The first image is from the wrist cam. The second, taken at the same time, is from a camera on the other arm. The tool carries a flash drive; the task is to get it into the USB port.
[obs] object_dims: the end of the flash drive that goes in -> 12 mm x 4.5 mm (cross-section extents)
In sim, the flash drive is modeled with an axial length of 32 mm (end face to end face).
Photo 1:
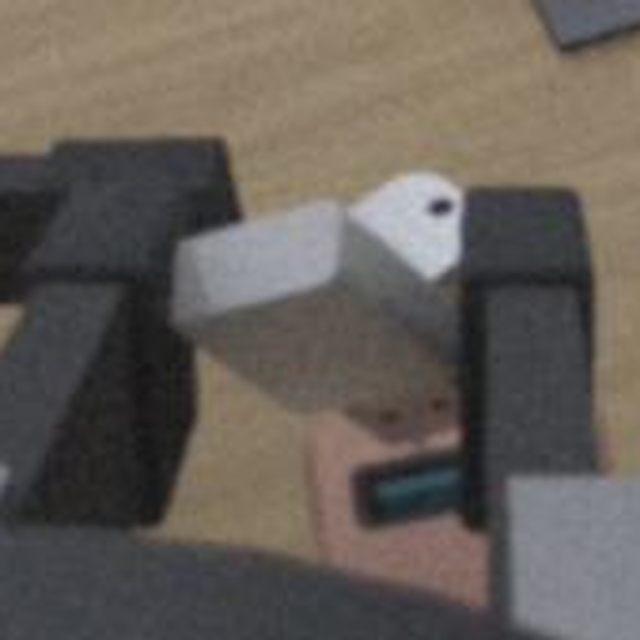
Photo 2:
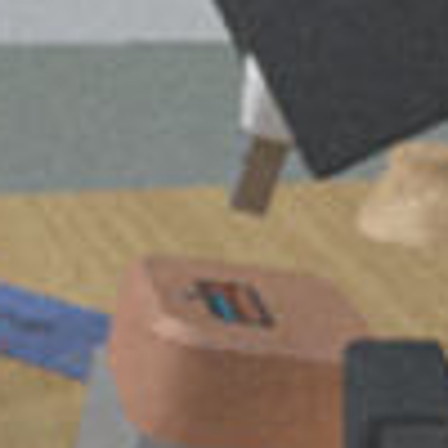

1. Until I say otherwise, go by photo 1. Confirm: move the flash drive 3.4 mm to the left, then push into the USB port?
Not yet. Tilt the flash drive's tail end 22° to the right, pivoting on its tip. Twist it 10° anticlockwise, as seen from its tail end. Then make that move, and slide it straight in.

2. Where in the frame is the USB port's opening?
(427, 485)

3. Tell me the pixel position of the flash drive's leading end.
(443, 411)

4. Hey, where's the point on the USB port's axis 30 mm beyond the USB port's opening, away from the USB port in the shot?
(379, 326)

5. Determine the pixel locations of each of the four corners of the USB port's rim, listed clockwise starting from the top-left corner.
(358, 475), (486, 448), (497, 495), (366, 522)

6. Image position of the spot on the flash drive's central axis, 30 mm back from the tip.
(262, 273)

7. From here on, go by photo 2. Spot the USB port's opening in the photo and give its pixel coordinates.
(233, 302)

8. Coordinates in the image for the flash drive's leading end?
(248, 185)

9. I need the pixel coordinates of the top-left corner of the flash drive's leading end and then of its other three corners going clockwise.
(232, 152), (268, 161), (265, 219), (227, 209)

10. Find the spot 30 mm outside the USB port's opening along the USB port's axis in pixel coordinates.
(283, 54)

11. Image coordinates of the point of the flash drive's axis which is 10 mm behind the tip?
(271, 116)

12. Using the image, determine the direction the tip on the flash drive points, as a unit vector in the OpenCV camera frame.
[-0.26, 0.81, 0.53]

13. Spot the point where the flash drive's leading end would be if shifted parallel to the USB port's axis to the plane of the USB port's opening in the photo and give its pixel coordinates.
(227, 292)

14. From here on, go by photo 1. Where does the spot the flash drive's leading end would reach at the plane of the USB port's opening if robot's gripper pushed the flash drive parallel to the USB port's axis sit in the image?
(461, 477)
